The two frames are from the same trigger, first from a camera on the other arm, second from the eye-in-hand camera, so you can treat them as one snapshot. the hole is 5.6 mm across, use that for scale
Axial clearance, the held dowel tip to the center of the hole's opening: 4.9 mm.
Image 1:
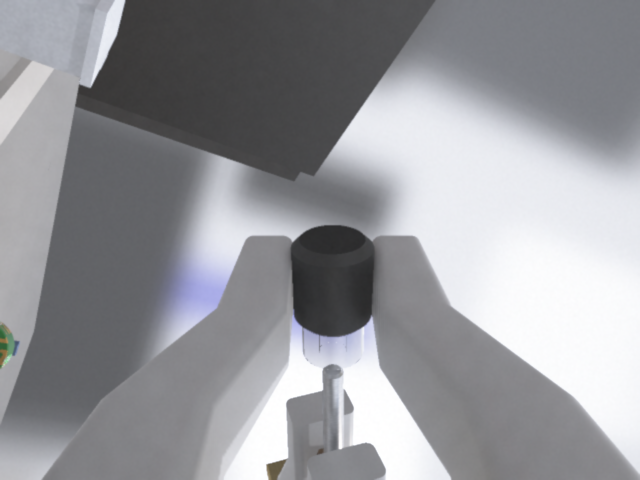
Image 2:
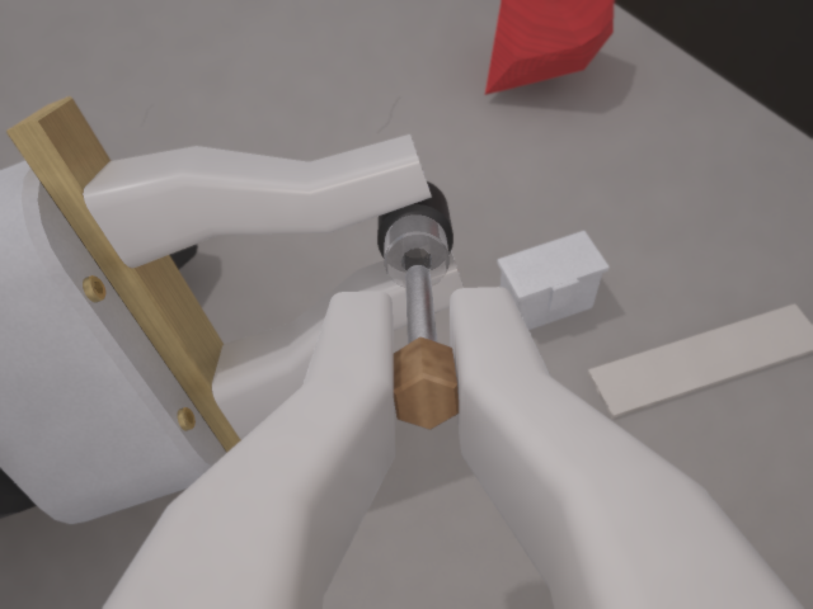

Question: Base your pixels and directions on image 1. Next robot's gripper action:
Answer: It's lined up and straight, so push it straight in.
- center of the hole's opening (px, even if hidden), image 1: (332, 351)
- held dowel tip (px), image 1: (332, 369)
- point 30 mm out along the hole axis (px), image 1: (333, 454)
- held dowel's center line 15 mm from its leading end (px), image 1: (333, 422)
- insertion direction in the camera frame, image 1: [-0.01, -0.89, -0.45]
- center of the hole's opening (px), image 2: (417, 262)
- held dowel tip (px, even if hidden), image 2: (417, 274)
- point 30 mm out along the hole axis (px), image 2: (423, 355)
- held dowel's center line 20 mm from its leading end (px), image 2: (422, 336)
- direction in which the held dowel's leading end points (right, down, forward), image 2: [-0.02, -0.52, 0.86]
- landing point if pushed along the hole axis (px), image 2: (417, 262)
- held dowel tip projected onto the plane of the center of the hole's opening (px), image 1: (332, 351)
